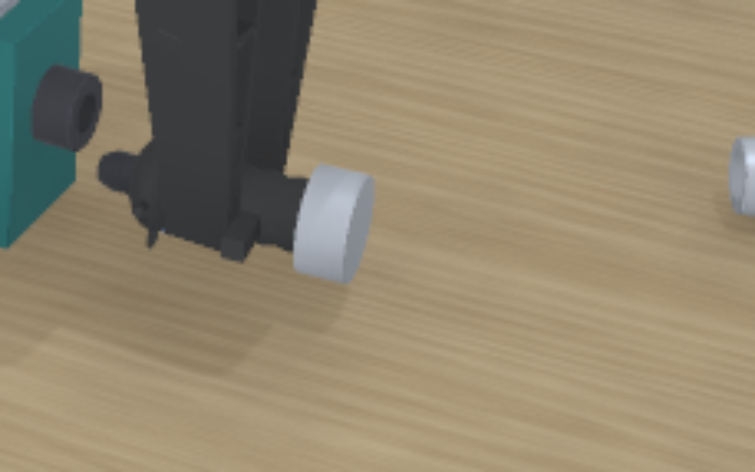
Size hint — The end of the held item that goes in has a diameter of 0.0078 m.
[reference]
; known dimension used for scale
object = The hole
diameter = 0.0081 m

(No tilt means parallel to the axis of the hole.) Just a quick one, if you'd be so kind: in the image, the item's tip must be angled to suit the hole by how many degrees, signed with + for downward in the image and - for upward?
-2.1°

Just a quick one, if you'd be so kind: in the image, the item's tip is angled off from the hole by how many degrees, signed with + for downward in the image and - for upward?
+2.1°

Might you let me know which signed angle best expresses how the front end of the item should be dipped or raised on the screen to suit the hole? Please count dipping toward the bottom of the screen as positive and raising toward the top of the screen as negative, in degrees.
-2.1°

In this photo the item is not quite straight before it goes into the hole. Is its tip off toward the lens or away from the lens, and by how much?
Toward the lens, 5.3°

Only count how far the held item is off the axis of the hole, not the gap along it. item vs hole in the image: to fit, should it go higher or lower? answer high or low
high

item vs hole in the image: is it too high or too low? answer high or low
low
